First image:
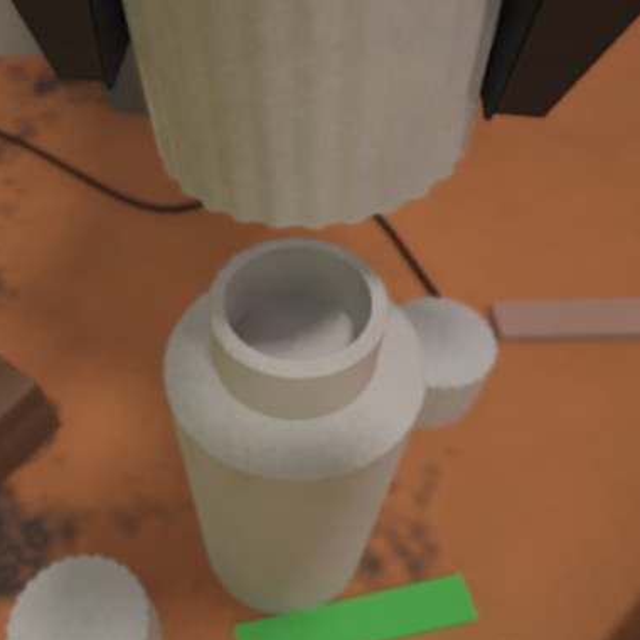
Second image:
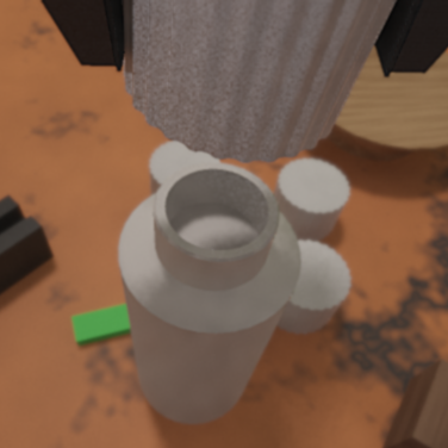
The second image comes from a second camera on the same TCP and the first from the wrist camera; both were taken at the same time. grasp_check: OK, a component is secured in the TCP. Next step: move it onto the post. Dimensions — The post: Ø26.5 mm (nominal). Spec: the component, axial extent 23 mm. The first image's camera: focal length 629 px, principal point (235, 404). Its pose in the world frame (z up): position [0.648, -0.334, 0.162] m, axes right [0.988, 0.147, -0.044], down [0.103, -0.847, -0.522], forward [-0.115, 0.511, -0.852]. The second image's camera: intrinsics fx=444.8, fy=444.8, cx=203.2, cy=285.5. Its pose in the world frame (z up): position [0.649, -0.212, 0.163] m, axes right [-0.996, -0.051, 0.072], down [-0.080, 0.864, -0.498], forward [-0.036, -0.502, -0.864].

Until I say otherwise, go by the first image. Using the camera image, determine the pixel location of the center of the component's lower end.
(310, 121)

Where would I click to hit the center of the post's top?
(297, 300)

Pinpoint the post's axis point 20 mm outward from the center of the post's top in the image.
(303, 189)

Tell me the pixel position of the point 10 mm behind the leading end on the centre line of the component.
(309, 23)

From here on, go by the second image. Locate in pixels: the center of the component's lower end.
(233, 82)

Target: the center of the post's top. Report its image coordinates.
(217, 207)

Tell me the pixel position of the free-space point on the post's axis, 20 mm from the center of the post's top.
(228, 130)

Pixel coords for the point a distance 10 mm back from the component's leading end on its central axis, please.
(248, 15)

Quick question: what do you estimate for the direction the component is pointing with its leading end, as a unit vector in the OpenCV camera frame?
[-0.14, 0.48, 0.86]

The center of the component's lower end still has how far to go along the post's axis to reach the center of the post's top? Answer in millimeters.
29.0 mm

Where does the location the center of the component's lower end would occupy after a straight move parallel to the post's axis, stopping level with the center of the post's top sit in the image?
(215, 206)

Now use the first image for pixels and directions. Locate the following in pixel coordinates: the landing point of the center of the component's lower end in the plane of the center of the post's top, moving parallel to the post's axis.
(299, 301)

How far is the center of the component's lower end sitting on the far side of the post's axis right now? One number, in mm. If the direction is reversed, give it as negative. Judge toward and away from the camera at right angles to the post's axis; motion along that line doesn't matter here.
-0.1

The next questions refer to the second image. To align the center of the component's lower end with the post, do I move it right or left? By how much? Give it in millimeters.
0.3 mm right
